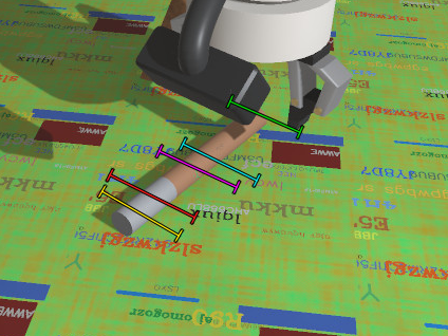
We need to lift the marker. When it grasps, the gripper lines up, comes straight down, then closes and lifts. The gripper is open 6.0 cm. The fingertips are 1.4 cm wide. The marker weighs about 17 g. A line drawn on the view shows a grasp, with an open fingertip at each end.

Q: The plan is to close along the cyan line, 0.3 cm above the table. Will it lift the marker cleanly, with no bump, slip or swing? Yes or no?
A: Yes
